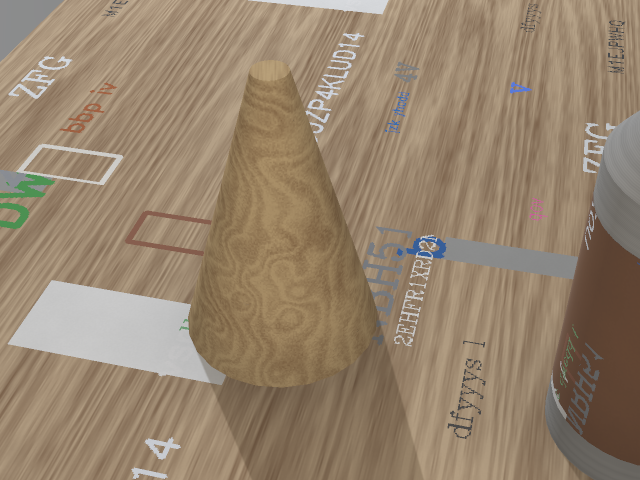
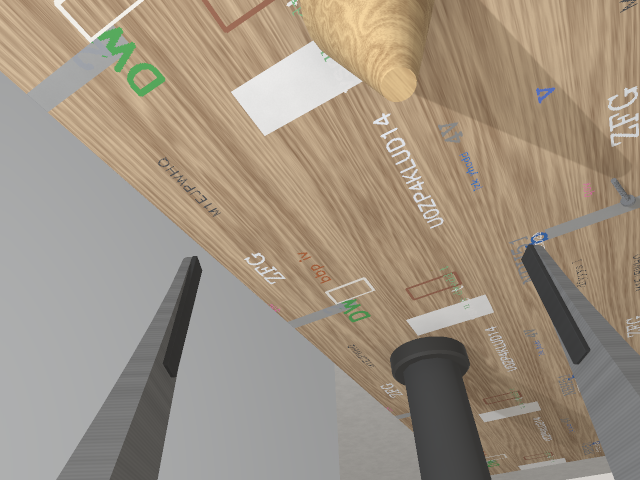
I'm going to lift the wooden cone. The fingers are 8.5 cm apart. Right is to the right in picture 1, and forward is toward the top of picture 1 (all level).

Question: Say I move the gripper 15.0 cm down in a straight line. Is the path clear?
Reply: No.
